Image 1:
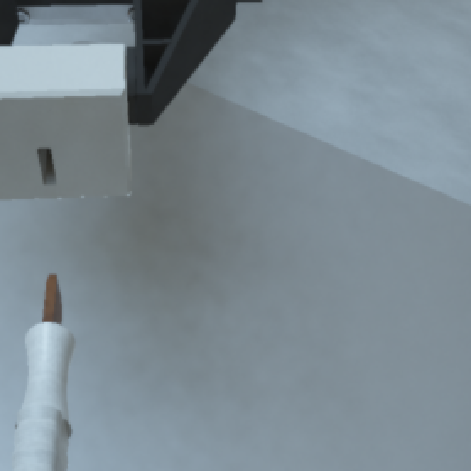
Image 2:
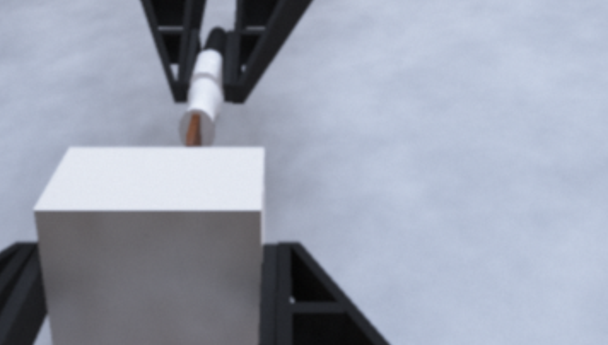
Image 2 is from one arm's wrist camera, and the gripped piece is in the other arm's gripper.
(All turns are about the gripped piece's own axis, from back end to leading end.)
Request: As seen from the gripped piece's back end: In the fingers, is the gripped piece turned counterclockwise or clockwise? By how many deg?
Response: 0.0°

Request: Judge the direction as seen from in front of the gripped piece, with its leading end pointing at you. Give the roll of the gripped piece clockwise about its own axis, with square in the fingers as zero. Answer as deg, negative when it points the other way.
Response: 0.0

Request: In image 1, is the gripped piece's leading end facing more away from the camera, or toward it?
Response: Away
